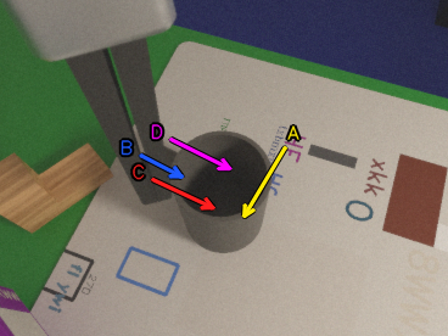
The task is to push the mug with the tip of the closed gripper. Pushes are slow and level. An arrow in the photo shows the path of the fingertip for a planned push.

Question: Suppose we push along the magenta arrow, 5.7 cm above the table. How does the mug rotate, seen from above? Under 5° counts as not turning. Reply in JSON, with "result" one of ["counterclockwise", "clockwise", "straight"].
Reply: {"result": "clockwise"}
